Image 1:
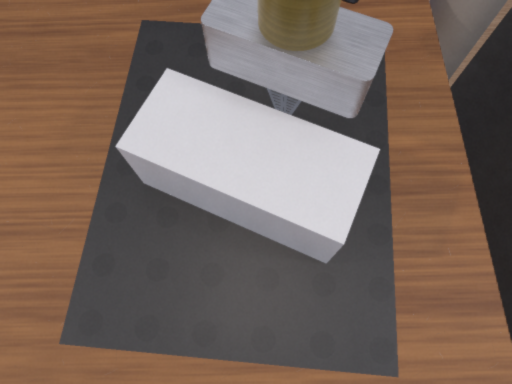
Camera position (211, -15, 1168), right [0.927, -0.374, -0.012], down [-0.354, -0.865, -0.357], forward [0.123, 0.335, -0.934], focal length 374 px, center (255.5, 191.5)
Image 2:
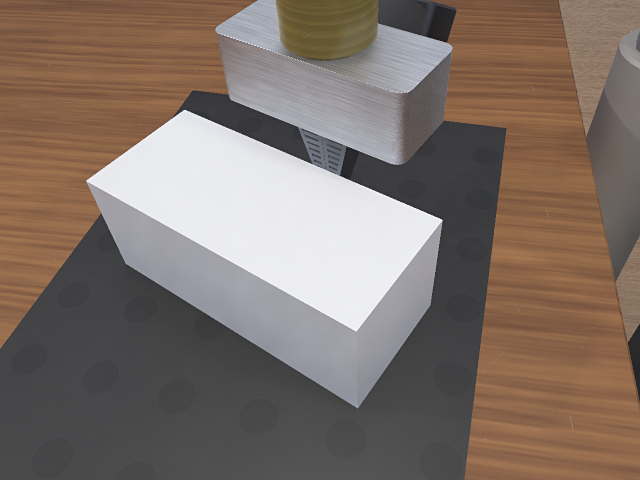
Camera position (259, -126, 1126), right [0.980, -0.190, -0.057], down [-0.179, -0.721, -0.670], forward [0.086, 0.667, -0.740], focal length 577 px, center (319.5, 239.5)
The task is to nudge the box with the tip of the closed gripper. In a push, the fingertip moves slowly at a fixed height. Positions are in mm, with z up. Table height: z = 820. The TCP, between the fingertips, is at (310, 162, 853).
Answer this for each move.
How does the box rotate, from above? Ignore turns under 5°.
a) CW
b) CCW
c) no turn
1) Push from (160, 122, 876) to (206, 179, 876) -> a
